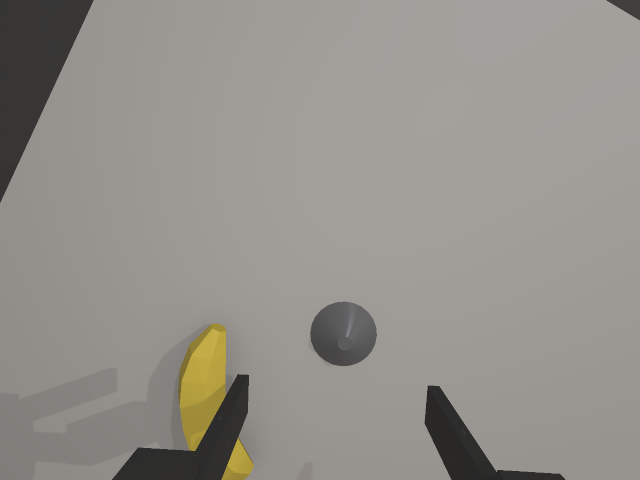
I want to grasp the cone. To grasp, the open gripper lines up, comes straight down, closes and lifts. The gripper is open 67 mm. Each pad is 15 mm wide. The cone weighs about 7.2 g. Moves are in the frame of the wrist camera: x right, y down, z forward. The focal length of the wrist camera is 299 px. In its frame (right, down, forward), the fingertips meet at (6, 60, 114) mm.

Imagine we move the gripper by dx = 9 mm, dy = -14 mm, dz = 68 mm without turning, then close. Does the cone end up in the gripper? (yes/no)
no

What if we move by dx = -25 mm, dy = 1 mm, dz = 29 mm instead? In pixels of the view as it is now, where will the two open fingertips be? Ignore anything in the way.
(211, 363) and (350, 371)

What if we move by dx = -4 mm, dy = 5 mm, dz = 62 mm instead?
(267, 347) and (381, 353)

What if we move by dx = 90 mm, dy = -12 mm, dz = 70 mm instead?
(421, 315) and (531, 321)

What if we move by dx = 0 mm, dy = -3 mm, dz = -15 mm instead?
(238, 406) and (441, 419)

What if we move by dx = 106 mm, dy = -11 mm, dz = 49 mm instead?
(464, 326) and (587, 333)

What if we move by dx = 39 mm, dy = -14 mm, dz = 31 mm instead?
(345, 330) and (484, 338)

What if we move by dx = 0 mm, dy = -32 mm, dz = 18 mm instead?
(259, 298) and (410, 306)
